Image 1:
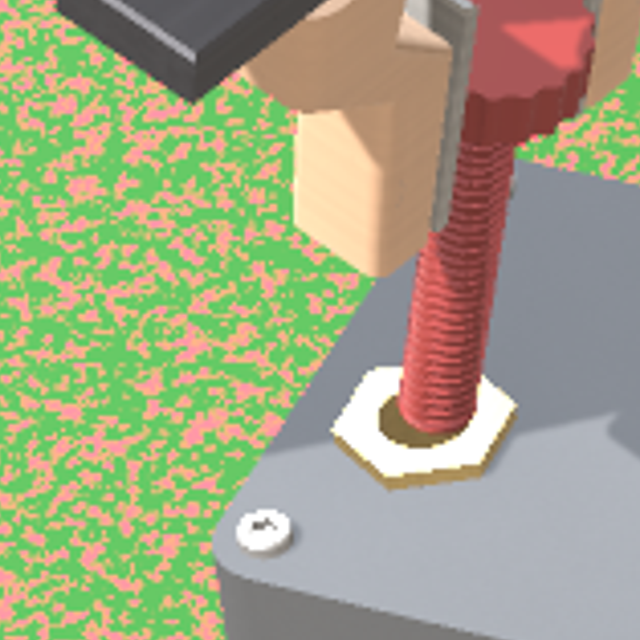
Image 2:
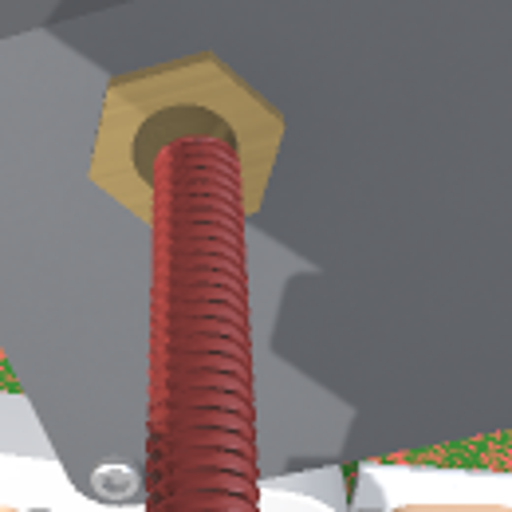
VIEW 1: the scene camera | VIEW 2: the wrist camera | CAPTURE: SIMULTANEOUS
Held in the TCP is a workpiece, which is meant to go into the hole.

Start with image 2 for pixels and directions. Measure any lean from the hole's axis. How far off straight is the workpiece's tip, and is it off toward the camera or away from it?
13°, toward the camera
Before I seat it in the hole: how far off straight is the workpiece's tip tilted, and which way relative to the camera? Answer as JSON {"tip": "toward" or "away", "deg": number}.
{"tip": "toward", "deg": 13}
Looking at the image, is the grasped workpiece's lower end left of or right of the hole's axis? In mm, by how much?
Right, 1.1 mm
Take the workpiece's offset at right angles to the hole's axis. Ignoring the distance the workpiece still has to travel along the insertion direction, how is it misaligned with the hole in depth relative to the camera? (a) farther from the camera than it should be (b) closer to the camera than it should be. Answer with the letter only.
a
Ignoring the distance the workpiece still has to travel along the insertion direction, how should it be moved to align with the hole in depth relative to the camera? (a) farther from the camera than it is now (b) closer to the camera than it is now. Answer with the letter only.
b
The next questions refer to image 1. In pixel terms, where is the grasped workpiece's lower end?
(436, 406)
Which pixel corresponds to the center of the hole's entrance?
(424, 416)
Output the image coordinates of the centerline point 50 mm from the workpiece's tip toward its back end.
(487, 59)
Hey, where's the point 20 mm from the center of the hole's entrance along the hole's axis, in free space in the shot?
(406, 263)
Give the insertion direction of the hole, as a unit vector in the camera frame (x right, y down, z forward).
[0.05, 0.74, 0.67]
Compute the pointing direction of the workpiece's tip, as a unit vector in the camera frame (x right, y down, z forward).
[-0.13, 0.63, 0.76]
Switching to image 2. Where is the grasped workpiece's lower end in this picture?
(197, 165)
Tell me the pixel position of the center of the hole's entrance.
(185, 152)
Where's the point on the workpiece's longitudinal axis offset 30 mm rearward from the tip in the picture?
(201, 457)
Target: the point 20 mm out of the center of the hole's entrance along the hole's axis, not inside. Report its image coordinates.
(183, 284)
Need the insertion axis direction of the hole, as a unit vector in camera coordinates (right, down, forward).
[0.03, -0.55, 0.83]
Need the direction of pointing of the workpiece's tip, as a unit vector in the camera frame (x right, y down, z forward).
[0.01, -0.73, 0.69]
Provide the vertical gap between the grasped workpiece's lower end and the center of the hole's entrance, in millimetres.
1.0 mm
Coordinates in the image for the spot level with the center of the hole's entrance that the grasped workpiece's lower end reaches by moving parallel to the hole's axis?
(197, 160)
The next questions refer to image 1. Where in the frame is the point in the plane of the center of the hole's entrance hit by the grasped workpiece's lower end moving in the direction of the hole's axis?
(437, 413)
